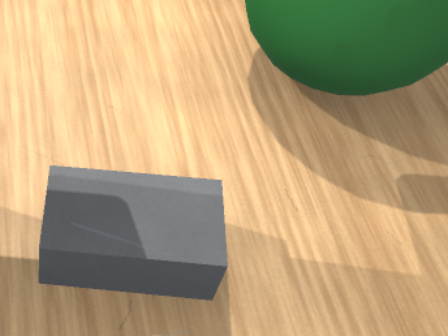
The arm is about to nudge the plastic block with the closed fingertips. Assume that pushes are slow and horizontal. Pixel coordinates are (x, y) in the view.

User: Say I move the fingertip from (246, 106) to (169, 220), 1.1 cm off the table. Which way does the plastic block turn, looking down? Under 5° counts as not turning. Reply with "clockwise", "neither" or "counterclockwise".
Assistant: clockwise
